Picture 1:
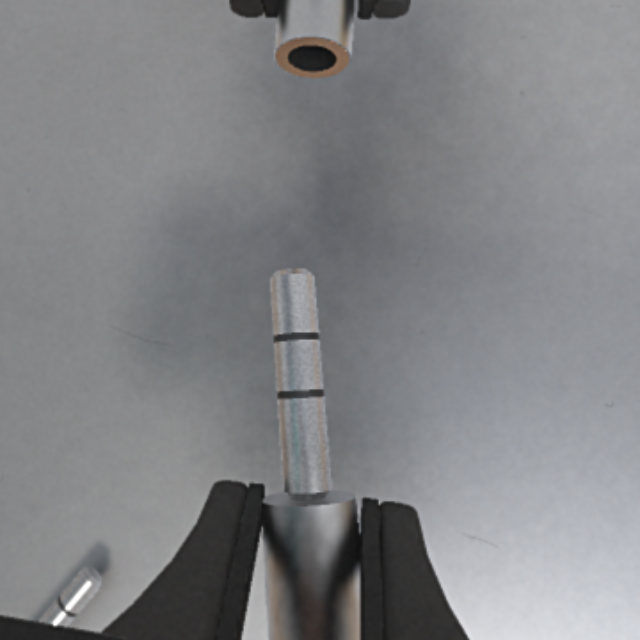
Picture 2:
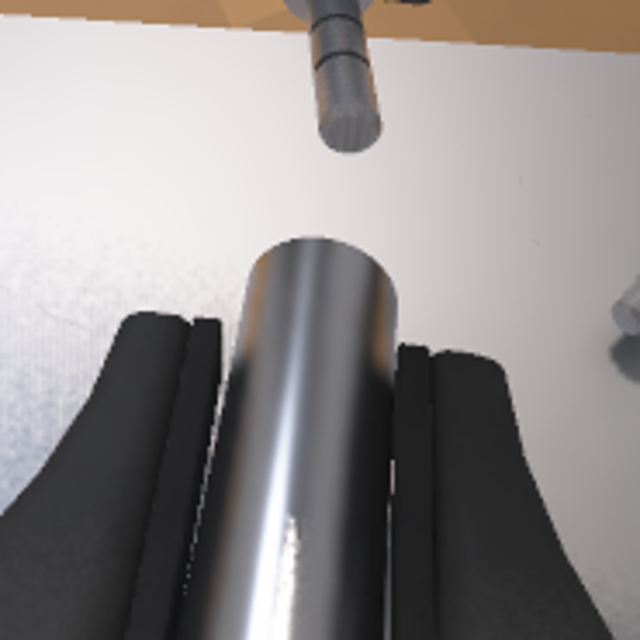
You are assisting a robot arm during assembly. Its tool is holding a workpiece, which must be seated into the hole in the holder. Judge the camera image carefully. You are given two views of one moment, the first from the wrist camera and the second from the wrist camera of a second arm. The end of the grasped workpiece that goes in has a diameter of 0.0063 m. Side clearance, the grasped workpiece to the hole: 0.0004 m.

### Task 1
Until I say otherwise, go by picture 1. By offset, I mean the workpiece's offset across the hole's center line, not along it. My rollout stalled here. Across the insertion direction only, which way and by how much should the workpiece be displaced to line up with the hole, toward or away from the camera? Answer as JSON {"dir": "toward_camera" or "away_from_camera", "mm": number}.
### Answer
{"dir": "toward_camera", "mm": 7.6}
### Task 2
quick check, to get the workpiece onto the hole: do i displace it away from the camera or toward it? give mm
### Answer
toward the camera, 7.6 mm
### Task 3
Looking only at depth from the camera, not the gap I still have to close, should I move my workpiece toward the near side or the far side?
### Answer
Toward the near side.
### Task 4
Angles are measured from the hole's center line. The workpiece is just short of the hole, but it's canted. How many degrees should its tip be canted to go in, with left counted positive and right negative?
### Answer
-9°
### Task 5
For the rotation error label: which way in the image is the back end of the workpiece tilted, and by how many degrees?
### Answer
Right, 9°
